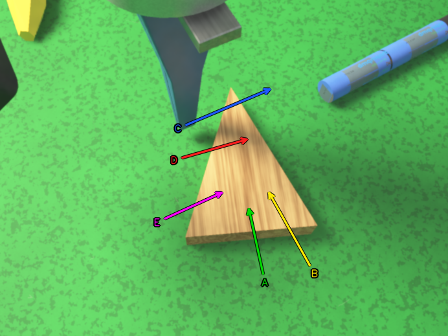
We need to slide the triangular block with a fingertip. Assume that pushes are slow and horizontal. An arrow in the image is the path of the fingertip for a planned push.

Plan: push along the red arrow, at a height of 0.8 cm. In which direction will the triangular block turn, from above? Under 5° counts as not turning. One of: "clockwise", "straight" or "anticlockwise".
clockwise

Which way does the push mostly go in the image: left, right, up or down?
right

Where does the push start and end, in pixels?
From (182, 157) to (246, 139)
